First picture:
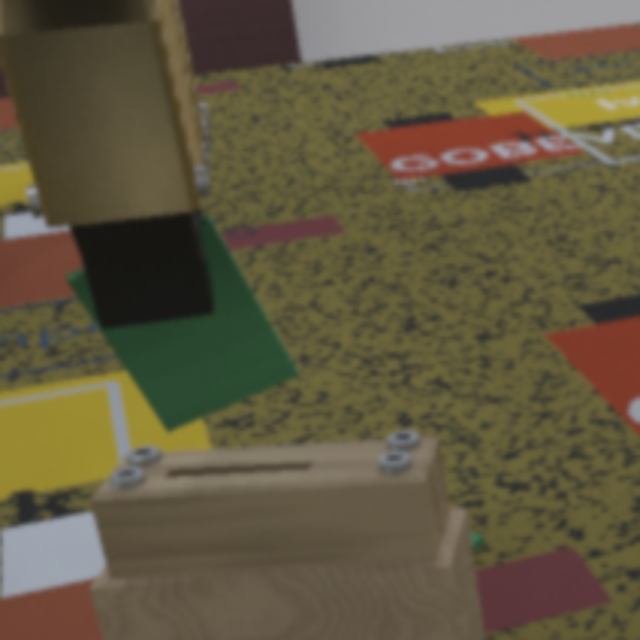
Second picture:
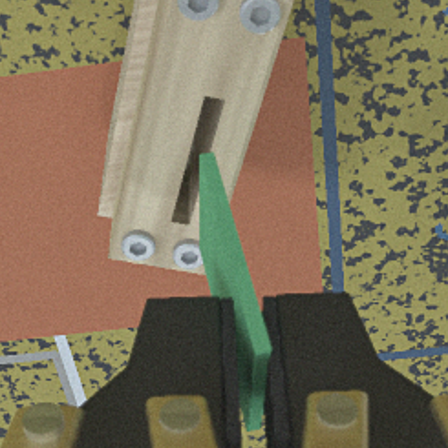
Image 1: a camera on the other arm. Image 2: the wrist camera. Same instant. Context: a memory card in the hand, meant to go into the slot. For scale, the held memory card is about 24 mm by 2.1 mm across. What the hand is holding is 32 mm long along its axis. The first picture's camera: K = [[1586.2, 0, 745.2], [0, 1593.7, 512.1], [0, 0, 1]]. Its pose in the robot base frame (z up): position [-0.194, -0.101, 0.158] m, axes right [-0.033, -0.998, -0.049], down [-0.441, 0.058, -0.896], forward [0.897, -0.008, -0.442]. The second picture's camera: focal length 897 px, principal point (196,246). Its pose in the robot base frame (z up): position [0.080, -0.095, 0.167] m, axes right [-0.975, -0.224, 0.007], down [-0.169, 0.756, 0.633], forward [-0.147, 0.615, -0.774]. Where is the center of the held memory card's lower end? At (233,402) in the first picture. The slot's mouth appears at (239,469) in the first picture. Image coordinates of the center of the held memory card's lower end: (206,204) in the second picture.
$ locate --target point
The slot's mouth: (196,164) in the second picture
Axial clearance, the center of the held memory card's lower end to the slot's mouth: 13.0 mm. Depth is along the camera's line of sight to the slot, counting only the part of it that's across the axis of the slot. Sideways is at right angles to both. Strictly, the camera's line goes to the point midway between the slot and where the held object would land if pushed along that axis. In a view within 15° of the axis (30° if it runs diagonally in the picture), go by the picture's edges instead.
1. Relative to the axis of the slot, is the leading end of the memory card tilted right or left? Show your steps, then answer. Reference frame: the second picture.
Leading end at (206,204)
30 mm back along its center line: (254,381)
If it were straight, that would be at (209,347)
The difference has a component of 46.1 px right
At about 7.82 px/mm, that's 46.1 / 7.82 = 5.9 mm
Its rear end leans asin(5.9 / 30) = 11° that way, so its leading end points left
Answer: Left

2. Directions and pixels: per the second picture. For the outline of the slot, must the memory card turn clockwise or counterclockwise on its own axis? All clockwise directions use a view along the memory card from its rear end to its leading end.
Clockwise

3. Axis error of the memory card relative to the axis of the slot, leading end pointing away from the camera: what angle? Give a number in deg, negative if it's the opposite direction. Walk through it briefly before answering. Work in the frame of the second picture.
If it were straight, the memory card would be seen about 37° from end-on
It's seen about 54° from end-on
Its rear end leans 54 - 37 = 17° farther from the camera, so its leading end points closer to the camera
Answer: -17

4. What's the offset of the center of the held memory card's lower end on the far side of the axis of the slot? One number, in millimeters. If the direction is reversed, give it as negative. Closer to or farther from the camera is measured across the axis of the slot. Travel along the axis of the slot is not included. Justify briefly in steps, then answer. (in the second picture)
The second picture: leading end at (206,204), slot at (196,164)
The first picture: leading end at (233,402), slot at (239,469)
Let g be the gap along the axis, d the offset away from the second picture's camera, and s the offset to the right in the second picture
s ≈ 1.4 mm
In the second picture it looks 6.0 mm out along the axis: 0.56 g + 0.83 d - 0.01 s = 6.0
In the first picture it looks 11.4 mm out along the axis: 0.92 g + 0.03 d - 0.38 s = 11.4
Solving: g = 13.0 mm, d = -1.5 mm
Answer: -1.5
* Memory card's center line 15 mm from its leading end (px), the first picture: (190,332)
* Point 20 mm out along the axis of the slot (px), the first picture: (216,361)
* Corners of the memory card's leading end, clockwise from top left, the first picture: (167,427), (298,370), (299,376), (167,433)
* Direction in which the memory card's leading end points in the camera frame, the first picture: [0.26, 0.71, 0.65]
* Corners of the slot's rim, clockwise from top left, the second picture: (204,95), (225,99), (189,225), (170,222)
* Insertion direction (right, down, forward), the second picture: [-0.01, -0.63, 0.77]
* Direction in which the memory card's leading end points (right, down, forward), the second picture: [-0.21, -0.81, 0.55]
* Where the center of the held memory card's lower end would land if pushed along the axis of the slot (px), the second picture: (204,156)
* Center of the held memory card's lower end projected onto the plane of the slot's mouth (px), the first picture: (248,471)
